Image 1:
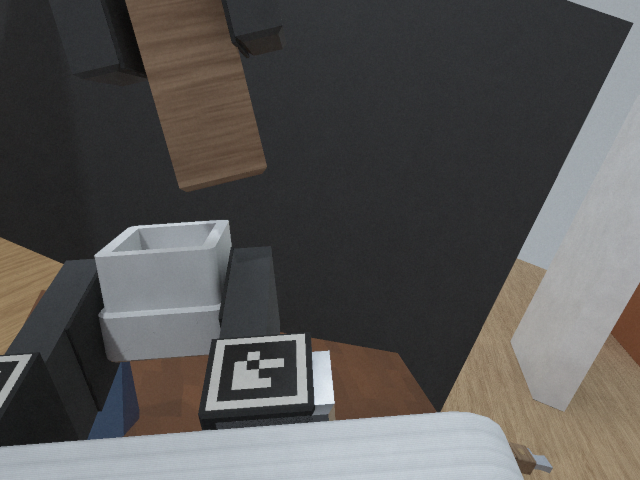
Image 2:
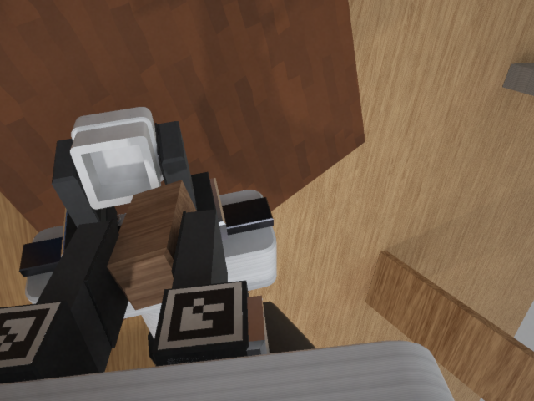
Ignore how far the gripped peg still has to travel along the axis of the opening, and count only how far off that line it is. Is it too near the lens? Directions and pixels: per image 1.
Yes

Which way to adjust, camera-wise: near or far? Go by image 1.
Far.

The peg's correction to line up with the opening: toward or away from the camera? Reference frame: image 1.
Away

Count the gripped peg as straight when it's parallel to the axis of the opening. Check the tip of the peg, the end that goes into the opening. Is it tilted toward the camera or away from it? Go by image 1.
Toward the camera

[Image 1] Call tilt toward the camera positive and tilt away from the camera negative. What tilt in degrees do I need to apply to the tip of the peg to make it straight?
-4.9°

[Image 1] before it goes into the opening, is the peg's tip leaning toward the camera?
yes

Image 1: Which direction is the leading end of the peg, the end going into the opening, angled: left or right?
right

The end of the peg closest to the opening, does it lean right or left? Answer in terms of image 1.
It leans right.

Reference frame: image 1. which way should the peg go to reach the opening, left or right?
left

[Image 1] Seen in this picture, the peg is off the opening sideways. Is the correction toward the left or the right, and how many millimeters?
Toward the left, 13.3 mm
